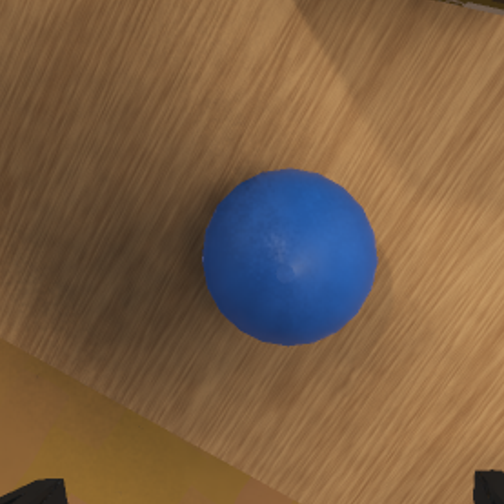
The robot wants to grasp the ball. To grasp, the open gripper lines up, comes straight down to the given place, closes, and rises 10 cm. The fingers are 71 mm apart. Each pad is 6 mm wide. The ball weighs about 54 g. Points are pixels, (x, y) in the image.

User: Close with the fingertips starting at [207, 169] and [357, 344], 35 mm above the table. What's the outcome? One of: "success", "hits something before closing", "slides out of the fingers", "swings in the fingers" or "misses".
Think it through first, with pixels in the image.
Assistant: Way in: clear.
The fingers overlap it by 21 mm from their tips.
Width at the pads: 53 mm
Once gripped, the pads press on it about 10° from head-on.
Weight: about 54 g
Center of mass: [290, 259], 2 mm horizontally from the middle of where it's gripped
The pads can hold that.
Answer: success
